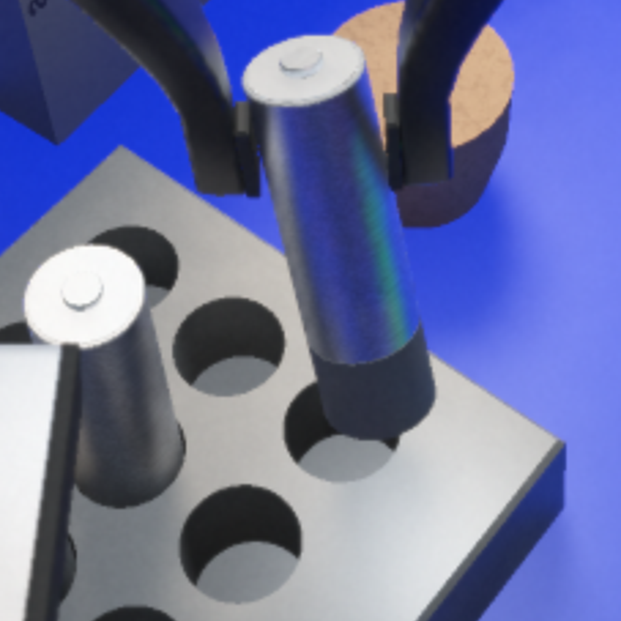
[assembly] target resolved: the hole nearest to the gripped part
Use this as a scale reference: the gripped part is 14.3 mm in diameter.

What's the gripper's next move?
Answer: Tilt the gripped part's back end 6° right and 16° towards the camera, pivoting on its tip. Shift the gripped part 5.2 mm left and 2.3 mm away from the camera. Then guide it straight in.
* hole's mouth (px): (342, 427)
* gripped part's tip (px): (380, 400)
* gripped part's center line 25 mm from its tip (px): (343, 241)
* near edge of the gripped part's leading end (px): (383, 442)
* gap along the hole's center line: 9.2 mm
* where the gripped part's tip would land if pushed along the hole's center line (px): (384, 439)
